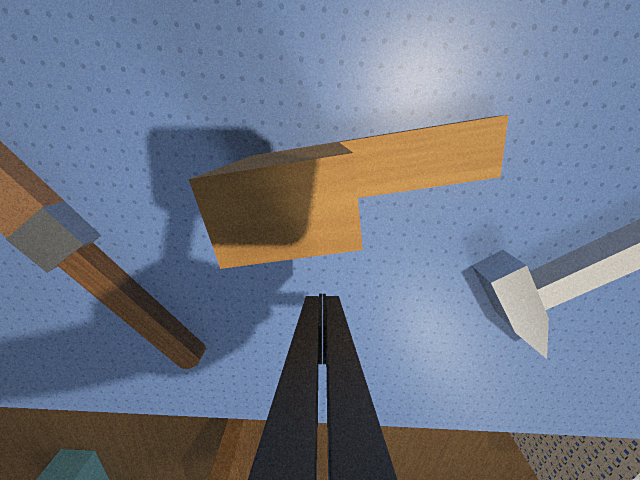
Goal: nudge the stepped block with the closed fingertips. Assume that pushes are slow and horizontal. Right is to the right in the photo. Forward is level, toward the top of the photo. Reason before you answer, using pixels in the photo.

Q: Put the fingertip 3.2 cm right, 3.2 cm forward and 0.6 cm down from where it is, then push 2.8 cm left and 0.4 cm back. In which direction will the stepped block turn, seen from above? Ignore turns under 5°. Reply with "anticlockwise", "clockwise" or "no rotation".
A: Center of mass: (321, 183)
Path: (415, 227) to (334, 238)
Looking along the push, its line passes 1.4 cm left of the center of mass.
Pushing on the left turns it clockwise.
Answer: clockwise
